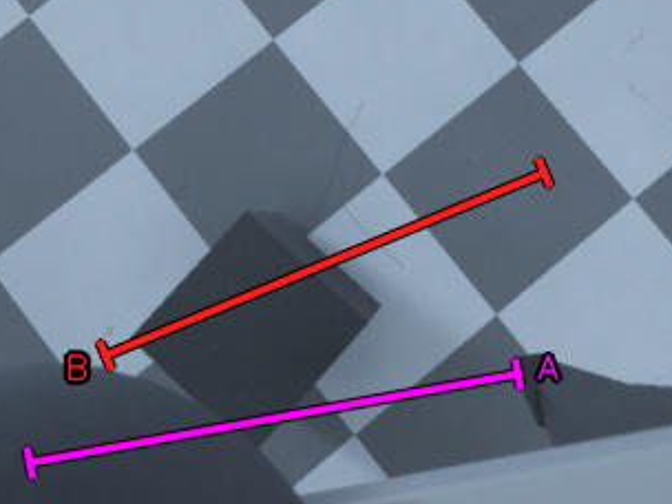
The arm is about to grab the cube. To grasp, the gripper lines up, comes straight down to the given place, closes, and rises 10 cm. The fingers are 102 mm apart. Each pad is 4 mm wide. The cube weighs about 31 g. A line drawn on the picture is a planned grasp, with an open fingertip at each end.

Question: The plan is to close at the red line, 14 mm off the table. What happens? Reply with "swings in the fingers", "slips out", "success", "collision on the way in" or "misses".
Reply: success
